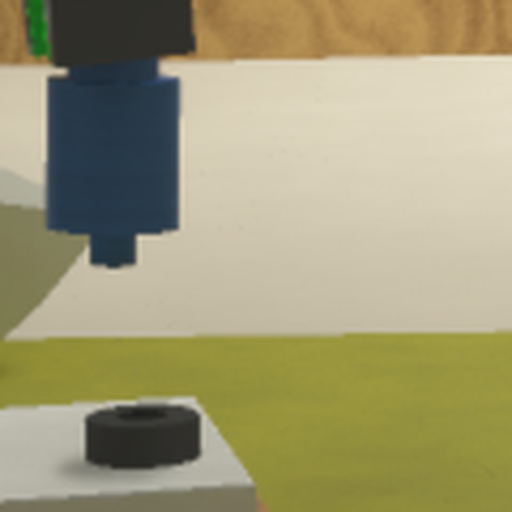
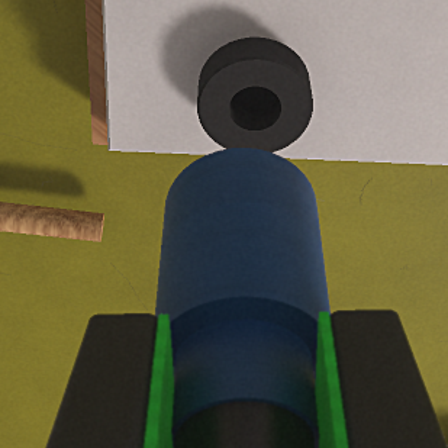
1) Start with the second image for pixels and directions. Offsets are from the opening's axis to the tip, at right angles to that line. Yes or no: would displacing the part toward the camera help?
No
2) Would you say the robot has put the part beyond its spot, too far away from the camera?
No
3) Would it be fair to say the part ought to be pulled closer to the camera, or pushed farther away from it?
pushed
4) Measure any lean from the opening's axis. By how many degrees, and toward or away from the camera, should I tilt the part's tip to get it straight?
3 degrees, away from the camera.
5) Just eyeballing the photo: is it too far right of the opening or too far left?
It's too far left.
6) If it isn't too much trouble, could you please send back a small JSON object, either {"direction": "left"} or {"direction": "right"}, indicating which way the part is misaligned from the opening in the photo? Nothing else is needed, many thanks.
{"direction": "left"}
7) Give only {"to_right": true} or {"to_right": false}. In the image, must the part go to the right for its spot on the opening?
{"to_right": true}
